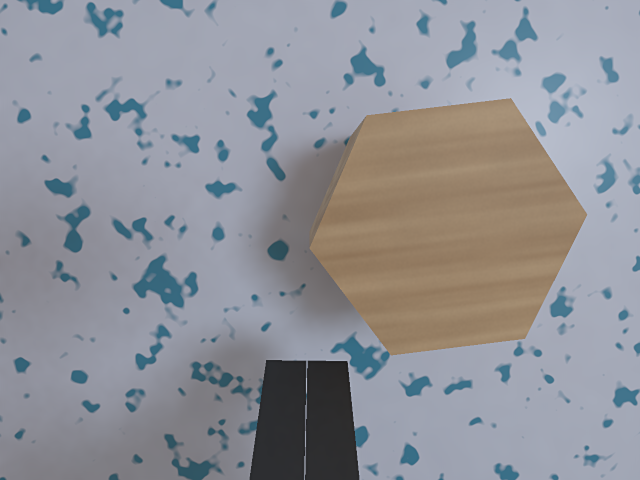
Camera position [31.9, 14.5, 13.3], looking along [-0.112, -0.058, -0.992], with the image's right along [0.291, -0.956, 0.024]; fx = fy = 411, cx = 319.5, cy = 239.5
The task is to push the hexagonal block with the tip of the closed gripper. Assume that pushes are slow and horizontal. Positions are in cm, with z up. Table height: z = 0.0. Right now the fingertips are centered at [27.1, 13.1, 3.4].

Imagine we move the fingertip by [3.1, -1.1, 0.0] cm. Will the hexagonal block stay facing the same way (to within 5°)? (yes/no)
yes

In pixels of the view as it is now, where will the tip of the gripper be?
[385, 285]

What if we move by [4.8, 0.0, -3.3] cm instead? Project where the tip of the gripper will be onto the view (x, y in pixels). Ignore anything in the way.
[350, 201]

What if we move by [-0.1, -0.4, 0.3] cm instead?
[319, 400]
